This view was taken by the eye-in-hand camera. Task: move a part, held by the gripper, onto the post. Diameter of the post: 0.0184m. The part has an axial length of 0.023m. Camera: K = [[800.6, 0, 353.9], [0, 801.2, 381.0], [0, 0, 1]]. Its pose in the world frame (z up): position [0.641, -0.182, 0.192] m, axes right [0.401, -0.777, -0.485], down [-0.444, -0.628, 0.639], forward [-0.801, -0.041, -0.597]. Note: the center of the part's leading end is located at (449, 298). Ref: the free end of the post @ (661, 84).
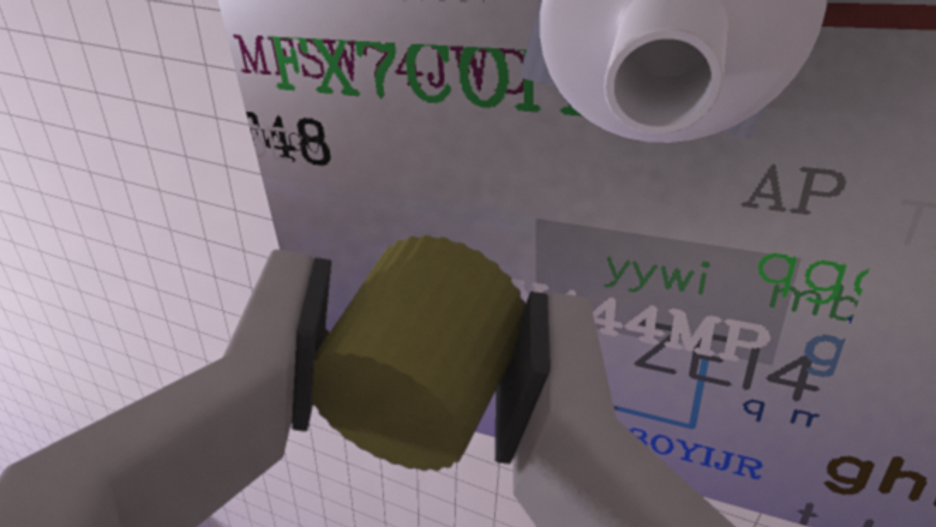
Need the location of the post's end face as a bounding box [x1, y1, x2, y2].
[603, 28, 723, 135]
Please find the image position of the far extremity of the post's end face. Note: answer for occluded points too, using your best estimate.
(643, 133)
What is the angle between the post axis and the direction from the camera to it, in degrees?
26 degrees
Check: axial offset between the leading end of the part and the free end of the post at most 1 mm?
no
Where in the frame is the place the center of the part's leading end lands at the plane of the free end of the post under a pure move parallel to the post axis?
(515, 135)
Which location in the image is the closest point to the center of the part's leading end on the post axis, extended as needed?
(628, 257)
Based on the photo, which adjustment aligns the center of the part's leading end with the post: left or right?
right
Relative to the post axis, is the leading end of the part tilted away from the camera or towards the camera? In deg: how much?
towards, 7 degrees
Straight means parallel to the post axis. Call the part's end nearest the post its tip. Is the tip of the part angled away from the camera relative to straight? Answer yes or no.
no
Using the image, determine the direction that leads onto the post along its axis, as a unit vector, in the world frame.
[-0.06, 0.16, -0.99]
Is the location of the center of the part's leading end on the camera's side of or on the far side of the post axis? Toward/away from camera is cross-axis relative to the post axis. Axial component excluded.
far side
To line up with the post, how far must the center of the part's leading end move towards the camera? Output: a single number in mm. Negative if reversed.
15
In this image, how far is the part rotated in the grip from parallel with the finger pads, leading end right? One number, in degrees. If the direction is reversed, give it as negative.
19
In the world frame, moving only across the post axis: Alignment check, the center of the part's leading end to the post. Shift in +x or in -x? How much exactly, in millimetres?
+x, 22 mm
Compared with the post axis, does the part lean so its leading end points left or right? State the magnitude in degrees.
right, 8 degrees
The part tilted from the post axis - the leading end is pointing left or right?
right
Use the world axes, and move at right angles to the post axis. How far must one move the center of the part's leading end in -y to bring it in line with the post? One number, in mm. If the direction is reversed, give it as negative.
13
